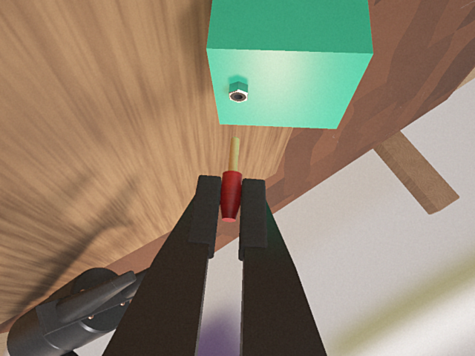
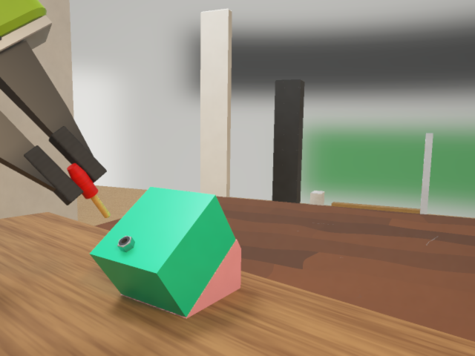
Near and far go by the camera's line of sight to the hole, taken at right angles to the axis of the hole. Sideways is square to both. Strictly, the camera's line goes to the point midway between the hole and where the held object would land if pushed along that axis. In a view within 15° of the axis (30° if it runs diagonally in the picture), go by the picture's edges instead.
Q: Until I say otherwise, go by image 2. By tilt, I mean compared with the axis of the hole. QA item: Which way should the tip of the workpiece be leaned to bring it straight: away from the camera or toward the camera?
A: The tip should be leaned 3° away from the camera.

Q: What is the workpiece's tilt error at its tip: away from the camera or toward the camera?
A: The tip is off by 3° toward the camera.
